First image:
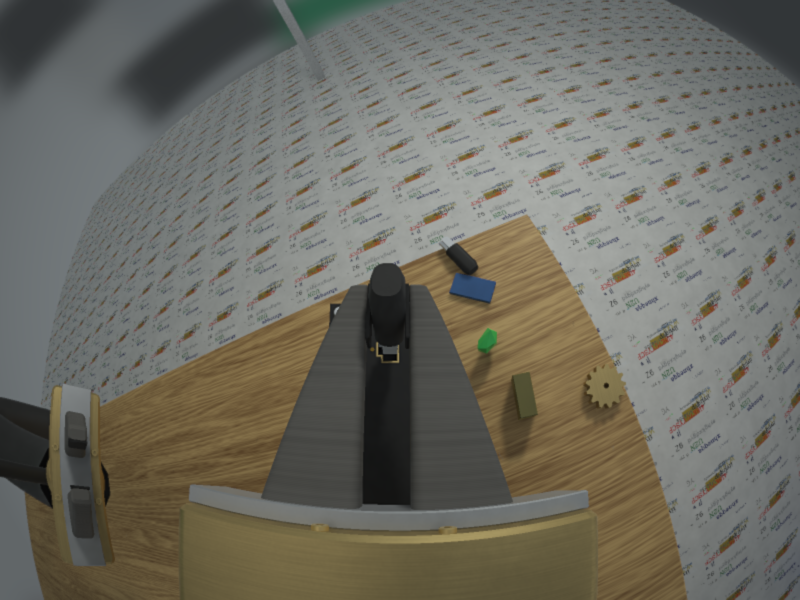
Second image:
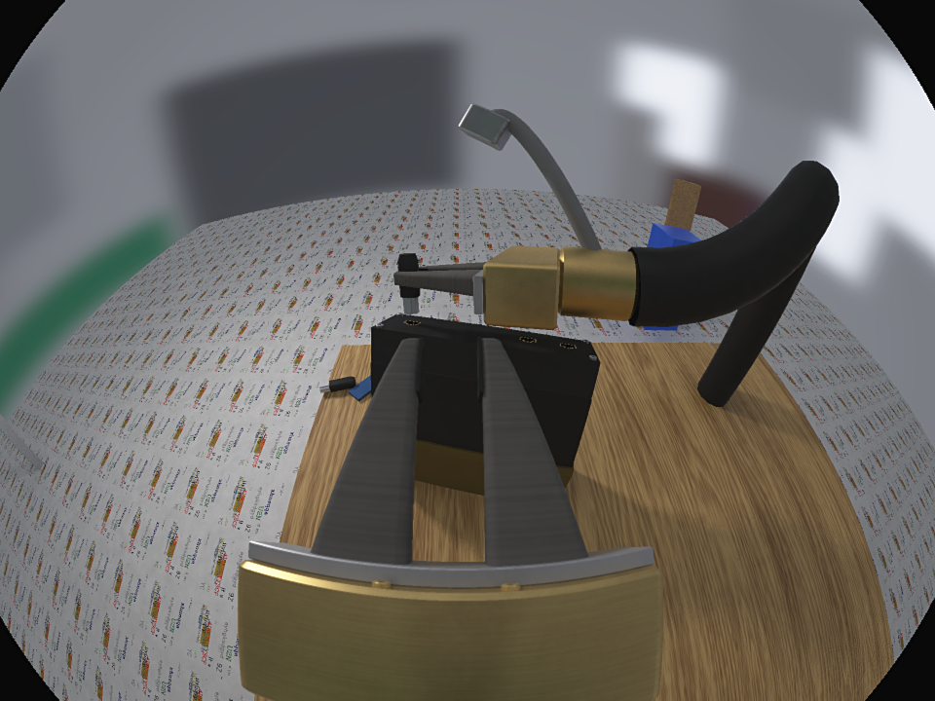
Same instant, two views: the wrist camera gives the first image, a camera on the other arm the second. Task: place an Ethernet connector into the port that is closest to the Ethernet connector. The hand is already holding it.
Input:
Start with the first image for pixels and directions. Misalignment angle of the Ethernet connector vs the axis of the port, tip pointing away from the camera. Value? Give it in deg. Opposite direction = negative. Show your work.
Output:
If it were straight, the Ethernet connector would be seen about 19° from end-on
It's seen about 24° from end-on
Its rear end leans 24 - 19 = 5° farther from the camera, so its tip points closer to the camera
Answer: -5

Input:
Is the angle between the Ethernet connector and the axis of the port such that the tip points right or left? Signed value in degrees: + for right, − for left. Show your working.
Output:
Tip at (390, 342)
50 mm back along its center line: (386, 282)
If it were straight, that would be at (400, 294)
The difference has a component of 15.8 px left
At about 3.02 px/mm, that's 15.8 / 3.02 = 5.2 mm
Its rear end leans asin(5.2 / 50) = 6° that way, so its tip points right
Answer: +6
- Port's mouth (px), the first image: (389, 349)
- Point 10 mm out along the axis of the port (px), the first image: (391, 343)
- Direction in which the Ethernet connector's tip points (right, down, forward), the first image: [0.00, 0.52, 0.86]
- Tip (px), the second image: (411, 312)
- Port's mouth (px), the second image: (412, 322)
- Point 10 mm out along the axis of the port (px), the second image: (412, 311)
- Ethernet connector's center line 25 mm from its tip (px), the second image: (409, 285)
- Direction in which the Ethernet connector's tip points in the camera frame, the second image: [0.03, 0.92, 0.40]
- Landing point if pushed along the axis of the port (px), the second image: (411, 322)
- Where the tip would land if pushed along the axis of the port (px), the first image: (389, 348)
